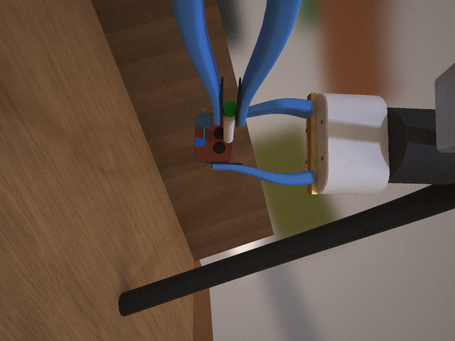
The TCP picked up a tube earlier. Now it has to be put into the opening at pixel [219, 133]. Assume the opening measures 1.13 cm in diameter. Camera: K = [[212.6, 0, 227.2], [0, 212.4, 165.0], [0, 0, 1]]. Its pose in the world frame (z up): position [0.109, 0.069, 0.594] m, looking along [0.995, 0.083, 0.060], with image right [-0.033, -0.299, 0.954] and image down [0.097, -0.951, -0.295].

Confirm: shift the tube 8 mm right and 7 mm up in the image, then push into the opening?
Not yet. That move goes the wrong way. Swing the tube's tail end 22° down in the image, pivoting on its tip. Shift the tube 8 mm left and 7 mm up in the image. Then slide it straight in.
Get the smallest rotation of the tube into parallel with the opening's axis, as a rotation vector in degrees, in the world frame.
[0, -7, 21]
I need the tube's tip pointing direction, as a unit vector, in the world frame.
[0.94, -0.34, -0.10]
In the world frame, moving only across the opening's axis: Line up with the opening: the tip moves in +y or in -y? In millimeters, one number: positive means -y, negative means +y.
-9
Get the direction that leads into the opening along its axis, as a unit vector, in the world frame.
[1.00, 0.02, 0.01]
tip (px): (228, 139)
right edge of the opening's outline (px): (225, 133)
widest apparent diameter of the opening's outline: 12 px
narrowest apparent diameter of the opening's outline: 12 px
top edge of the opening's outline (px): (219, 127)
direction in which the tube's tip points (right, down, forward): [-0.03, 0.44, 0.90]
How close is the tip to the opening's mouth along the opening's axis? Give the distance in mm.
Hard to tell from nearly end-on: probably 3 to 23 mm. A side view would settle it.
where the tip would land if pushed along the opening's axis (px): (227, 141)
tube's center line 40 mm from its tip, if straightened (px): (229, 128)
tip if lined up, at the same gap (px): (219, 131)
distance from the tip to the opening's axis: 10 mm
